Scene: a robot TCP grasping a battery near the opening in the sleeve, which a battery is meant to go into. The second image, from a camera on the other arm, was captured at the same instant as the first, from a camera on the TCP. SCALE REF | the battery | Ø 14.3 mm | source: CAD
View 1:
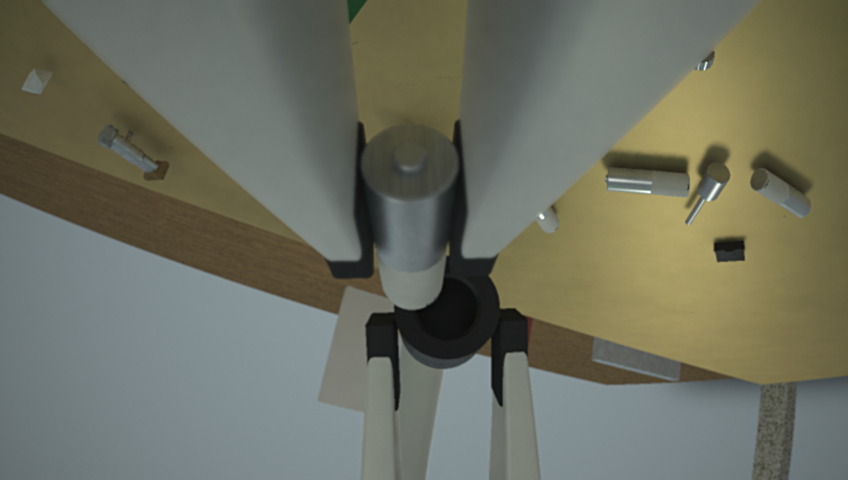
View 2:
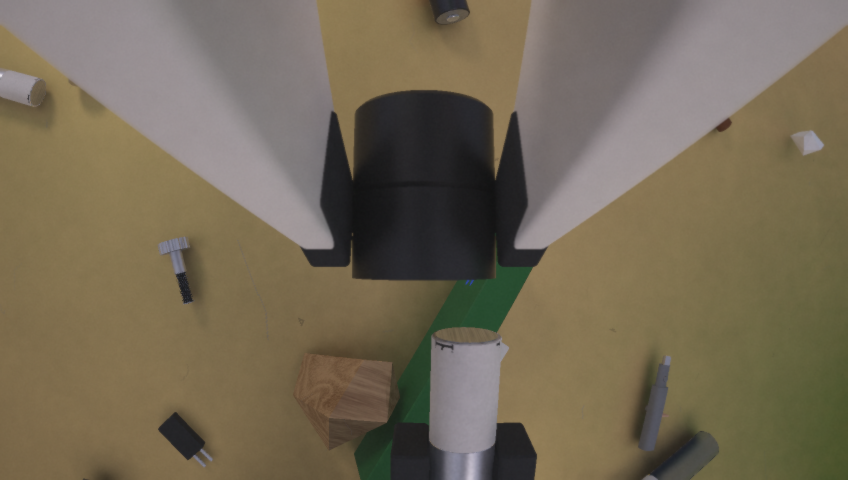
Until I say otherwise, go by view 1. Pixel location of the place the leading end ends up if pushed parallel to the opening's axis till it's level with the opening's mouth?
(413, 292)
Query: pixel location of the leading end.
(412, 281)
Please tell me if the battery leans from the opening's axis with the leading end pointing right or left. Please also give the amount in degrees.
1° left
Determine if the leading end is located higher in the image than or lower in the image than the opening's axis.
higher
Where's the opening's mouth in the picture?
(447, 306)
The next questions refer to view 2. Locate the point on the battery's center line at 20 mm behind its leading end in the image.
(463, 423)
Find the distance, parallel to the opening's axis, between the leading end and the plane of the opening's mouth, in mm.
11.7 mm
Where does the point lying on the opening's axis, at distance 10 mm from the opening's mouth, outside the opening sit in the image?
(424, 329)
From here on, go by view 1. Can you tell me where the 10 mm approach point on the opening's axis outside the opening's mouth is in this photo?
(449, 297)
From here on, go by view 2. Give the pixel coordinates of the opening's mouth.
(424, 277)
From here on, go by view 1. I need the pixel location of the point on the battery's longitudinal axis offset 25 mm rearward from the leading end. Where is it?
(411, 235)
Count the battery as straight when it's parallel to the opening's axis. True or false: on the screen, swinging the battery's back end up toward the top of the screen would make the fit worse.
True
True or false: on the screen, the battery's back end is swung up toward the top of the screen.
True
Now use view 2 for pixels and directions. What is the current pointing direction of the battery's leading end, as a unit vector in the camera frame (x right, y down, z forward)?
[0.02, -1.00, -0.05]
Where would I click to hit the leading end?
(466, 334)
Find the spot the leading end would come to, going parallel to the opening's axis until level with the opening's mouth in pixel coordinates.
(467, 277)
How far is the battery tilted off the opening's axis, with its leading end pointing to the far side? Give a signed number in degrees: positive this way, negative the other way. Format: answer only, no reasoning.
-6
